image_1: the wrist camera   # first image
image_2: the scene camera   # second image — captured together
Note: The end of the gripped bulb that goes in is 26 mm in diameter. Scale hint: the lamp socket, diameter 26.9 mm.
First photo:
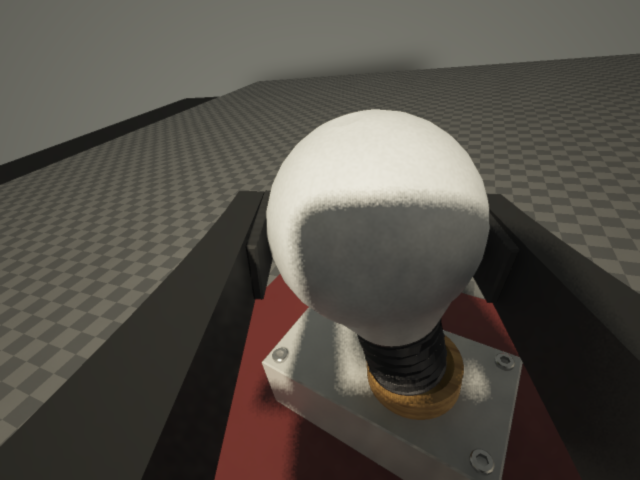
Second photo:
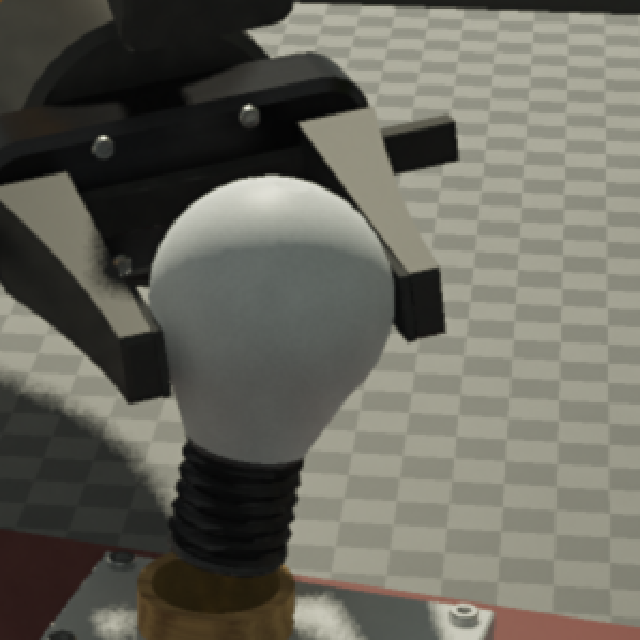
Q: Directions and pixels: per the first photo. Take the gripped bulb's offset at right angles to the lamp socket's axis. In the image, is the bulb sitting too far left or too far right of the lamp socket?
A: Left
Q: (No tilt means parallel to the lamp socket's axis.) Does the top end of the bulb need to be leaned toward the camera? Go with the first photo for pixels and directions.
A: No
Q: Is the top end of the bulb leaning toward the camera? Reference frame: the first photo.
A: Yes
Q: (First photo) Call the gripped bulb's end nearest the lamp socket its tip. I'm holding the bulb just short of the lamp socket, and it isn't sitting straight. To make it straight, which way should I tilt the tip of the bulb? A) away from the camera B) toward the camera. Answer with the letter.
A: B
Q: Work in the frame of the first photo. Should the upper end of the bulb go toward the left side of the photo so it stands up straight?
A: No
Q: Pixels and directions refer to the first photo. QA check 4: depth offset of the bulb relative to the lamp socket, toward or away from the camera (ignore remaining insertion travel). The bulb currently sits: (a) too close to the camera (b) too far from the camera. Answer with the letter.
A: a
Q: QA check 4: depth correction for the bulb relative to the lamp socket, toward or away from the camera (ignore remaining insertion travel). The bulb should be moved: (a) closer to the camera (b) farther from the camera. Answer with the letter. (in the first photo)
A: b
